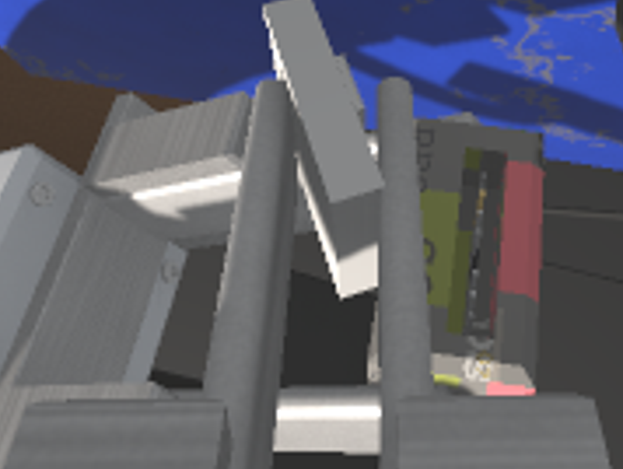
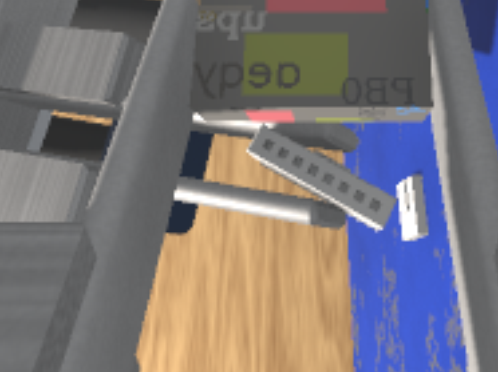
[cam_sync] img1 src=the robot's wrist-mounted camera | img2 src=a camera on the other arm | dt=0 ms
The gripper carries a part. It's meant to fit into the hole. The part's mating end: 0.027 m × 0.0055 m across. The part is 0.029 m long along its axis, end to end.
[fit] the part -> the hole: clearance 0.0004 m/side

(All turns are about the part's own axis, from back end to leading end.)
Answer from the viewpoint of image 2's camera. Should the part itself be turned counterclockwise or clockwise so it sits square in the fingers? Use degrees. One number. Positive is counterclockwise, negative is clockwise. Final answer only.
19
